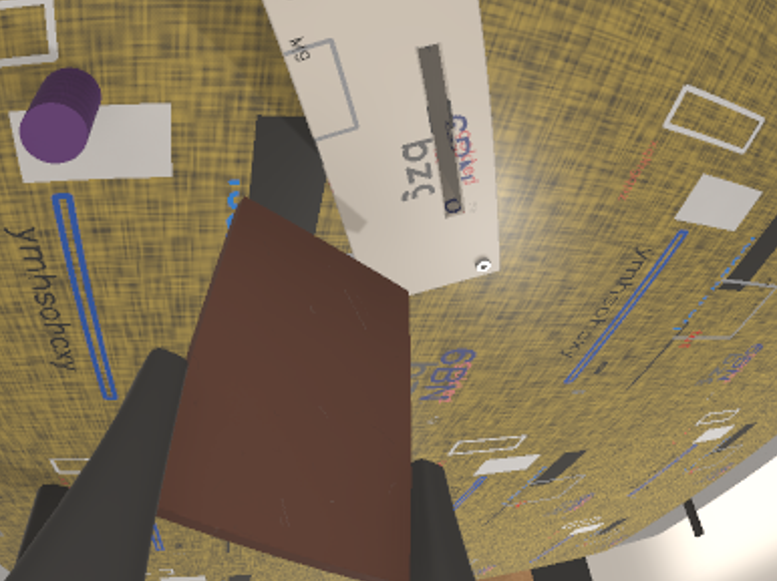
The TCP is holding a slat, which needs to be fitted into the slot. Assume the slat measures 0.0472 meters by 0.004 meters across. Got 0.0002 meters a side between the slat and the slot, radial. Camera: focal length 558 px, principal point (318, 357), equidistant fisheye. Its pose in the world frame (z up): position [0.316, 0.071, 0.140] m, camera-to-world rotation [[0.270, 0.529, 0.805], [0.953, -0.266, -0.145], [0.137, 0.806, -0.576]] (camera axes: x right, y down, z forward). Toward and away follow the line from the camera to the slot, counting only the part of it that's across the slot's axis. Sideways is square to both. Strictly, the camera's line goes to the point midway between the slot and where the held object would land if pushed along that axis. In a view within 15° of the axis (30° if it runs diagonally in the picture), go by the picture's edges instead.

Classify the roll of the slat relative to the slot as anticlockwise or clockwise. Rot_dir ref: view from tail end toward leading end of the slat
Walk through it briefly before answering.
Across its leading end, its midline runs from (240, 201) to (403, 295)
Matched to the slot, that would run from (297, 166) to (350, 317)
So it's rolled about 41° anticlockwise
So: anticlockwise
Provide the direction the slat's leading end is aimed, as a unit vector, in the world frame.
[0.13, 0.20, -0.97]
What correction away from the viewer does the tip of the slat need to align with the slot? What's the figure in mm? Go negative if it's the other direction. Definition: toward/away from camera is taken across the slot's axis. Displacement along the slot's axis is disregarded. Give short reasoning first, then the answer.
Leading end at (326, 249), slot at (444, 139)
Gap along the axis ≈ 7.2 mm
Pushed straight in, it lands at (322, 230)
Its miss has a component of 45.9 px away from the viewer
Scale that way ≈ 3.27 px/mm
Offset = 45.9 / 3.27 = 14.0 mm
So: -14.0
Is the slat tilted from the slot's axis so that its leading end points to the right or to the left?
right
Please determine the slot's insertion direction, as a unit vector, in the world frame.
[0.00, 0.00, -1.00]
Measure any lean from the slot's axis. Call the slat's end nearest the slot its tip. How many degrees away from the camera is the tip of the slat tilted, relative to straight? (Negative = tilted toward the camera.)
9°
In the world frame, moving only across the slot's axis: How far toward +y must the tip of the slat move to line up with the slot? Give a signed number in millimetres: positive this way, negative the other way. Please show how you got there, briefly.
Move to the right ≈ 34.5 mm, along [-0.08, 1.00, 0.00]
Move away from the viewer ≈ -14.0 mm, along [1.00, 0.08, 0.00]
y: 34.5 × 1.0 + -14.0 × 0.08 = 33.4 mm
So: 33.4
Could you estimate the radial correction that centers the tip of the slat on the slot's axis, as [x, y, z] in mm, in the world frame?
[-16.6, 33.3, 0.0]
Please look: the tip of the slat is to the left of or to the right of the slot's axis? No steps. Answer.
left
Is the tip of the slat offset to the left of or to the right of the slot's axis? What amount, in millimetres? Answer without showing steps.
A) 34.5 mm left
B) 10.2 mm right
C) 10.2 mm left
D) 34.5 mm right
A
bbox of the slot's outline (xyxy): [418, 44, 463, 216]
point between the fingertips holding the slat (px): (302, 428)
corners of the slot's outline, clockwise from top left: (418, 49), (438, 44), (463, 212), (446, 216)
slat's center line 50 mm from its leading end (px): (303, 428)
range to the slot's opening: 13.0 cm
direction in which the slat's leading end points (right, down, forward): [0.09, -0.77, 0.64]
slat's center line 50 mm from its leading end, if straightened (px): (366, 437)
